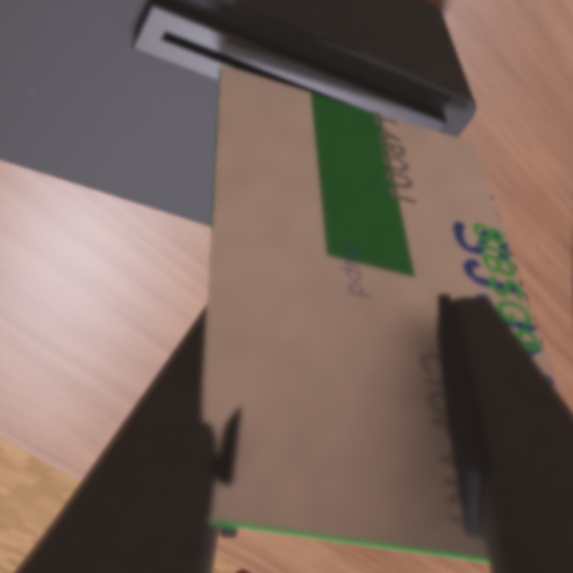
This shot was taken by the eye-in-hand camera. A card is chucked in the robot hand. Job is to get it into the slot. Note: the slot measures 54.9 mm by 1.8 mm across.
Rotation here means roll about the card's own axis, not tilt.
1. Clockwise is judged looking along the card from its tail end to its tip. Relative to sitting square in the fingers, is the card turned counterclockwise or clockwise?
Clockwise
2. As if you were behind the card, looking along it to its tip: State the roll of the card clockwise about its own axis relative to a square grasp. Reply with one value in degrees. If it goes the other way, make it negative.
24
